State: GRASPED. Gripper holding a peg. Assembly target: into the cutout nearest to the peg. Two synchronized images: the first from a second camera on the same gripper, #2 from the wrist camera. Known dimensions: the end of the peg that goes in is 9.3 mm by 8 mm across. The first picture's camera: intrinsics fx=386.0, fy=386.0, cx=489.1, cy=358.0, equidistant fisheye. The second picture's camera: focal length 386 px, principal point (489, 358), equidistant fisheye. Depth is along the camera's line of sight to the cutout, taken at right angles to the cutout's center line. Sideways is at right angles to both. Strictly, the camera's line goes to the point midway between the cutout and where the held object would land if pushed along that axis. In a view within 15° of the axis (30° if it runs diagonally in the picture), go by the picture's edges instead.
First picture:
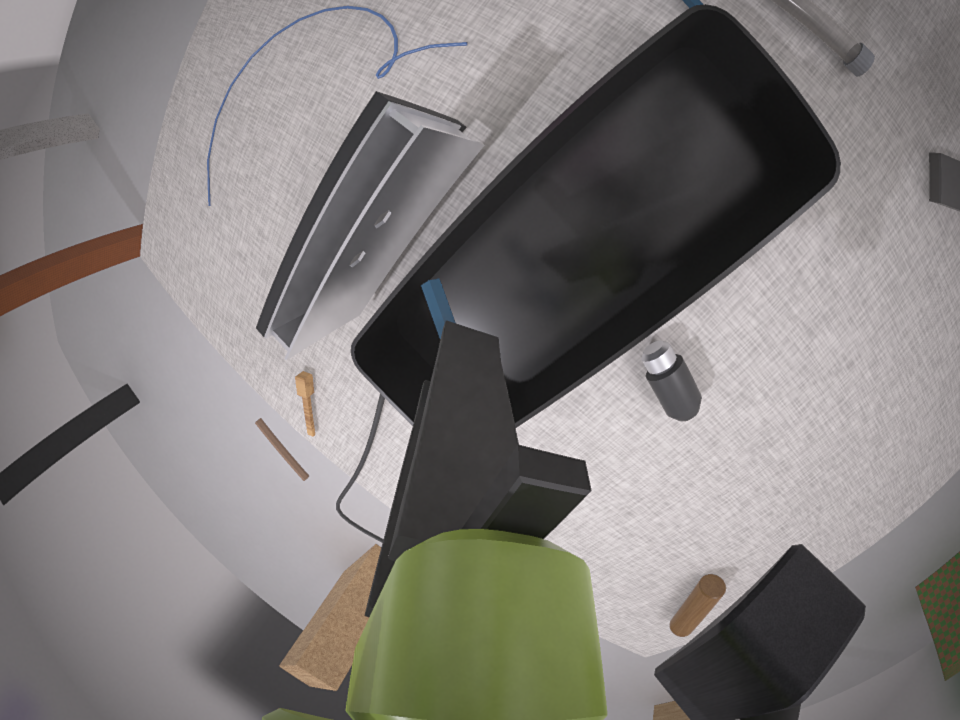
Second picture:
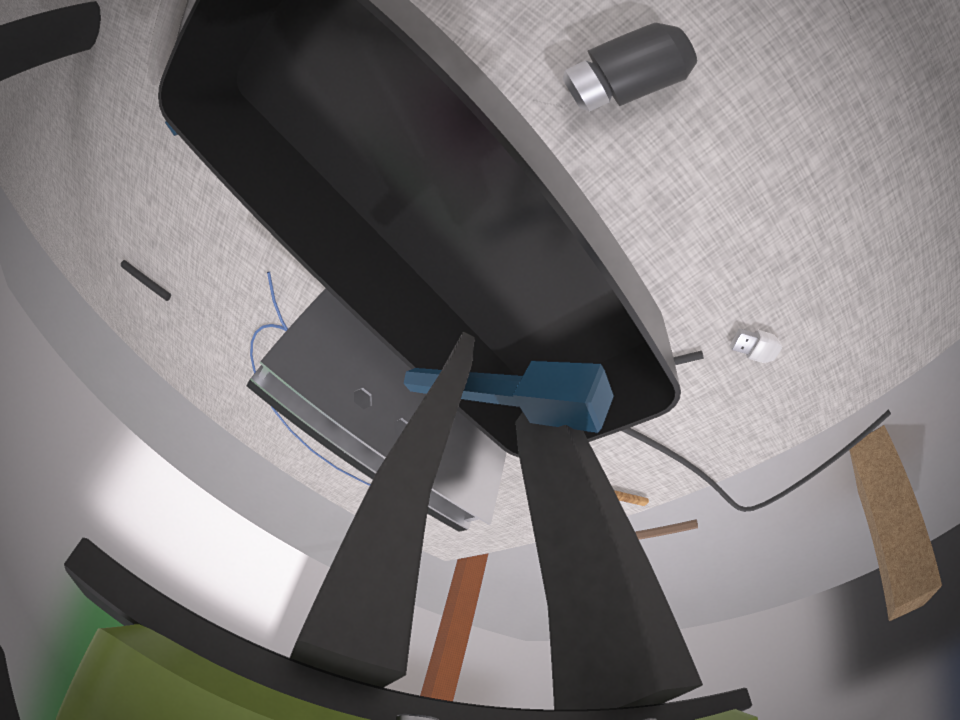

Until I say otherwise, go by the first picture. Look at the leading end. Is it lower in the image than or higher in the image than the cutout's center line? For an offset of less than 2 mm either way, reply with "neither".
lower

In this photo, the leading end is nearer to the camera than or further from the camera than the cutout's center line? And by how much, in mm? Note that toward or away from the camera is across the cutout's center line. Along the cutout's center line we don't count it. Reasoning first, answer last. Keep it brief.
The first picture: leading end at (430, 282), cutout at (382, 219)
The second picture: leading end at (412, 379), cutout at (363, 398)
Let g be the gap along the axis, d the offset away from the first picture's camera, and s the offset downward in the first picture
s ≈ 6.2 mm
In the first picture it looks 33.2 mm out along the axis: 0.93 g + 0.36 d - 0.01 s = 33.2
In the second picture it looks 19.6 mm out along the axis: 0.59 g + 0.8 d - 0.12 s = 19.6
Solving: g = 36.3 mm, d = -1.3 mm
So: nearer, 1.3 mm

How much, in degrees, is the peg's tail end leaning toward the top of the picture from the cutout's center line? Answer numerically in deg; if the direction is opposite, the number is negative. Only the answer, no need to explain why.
-26

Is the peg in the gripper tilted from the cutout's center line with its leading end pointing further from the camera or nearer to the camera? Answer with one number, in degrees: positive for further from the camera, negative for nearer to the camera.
+10
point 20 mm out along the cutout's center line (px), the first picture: (414, 247)
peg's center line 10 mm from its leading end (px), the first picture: (438, 304)
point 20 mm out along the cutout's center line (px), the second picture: (385, 381)
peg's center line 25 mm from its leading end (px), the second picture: (458, 384)
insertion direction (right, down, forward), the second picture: [-0.70, 0.44, 0.57]
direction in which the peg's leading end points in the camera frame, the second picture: [-0.77, -0.03, 0.63]
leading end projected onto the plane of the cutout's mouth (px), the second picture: (368, 411)
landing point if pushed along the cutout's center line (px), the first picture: (372, 228)

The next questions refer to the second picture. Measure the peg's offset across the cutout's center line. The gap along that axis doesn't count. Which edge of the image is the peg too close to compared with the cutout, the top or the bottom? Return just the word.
bottom

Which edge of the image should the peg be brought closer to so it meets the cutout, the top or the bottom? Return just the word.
top
